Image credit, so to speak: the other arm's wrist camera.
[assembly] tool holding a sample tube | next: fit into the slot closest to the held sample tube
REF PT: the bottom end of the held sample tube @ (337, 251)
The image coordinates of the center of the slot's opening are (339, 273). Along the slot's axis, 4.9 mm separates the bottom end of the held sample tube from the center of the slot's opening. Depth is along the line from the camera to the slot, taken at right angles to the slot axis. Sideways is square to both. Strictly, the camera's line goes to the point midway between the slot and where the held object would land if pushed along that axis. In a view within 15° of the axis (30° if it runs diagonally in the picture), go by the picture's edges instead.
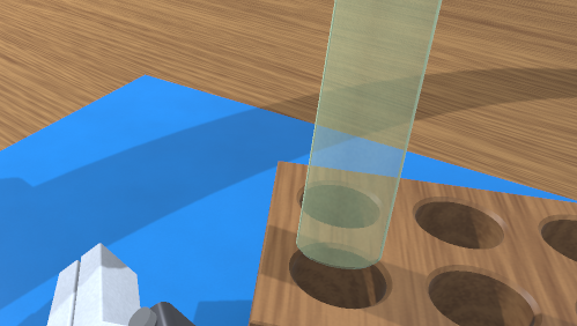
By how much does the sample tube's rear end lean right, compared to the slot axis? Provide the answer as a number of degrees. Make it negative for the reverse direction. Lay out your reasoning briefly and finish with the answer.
Lower end at (337, 251)
50 mm back along its center line: (382, 22)
If it were straight, that would be at (400, 35)
The difference has a component of 22.3 px left
At about 5.76 px/mm, that's 22.3 / 5.76 = 3.9 mm
Its rear end leans asin(3.9 / 50) = 4° that way, so its lower end points right
Final answer: -4

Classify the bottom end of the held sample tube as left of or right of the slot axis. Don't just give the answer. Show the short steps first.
Lower end at (337, 251), slot at (339, 273)
Gap along the axis ≈ 4.9 mm
Pushed straight in, it lands at (332, 267)
Its miss has a component of 8.4 px left
Scale that way ≈ 4.52 px/mm
Offset = 8.4 / 4.52 = 1.9 mm
Final answer: left

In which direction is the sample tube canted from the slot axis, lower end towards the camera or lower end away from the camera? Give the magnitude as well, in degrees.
towards, 12°

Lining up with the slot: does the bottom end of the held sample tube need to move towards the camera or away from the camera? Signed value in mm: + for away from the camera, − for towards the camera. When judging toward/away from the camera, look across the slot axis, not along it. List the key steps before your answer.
Lower end at (337, 251), slot at (339, 273)
Gap along the axis ≈ 4.9 mm
Pushed straight in, it lands at (332, 267)
Its miss has a component of 3.6 px away from the camera
Scale that way ≈ 2.65 px/mm
Offset = 3.6 / 2.65 = 1.4 mm
Final answer: -1.4

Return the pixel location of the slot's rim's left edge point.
(294, 260)

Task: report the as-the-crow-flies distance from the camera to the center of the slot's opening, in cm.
14.1 cm
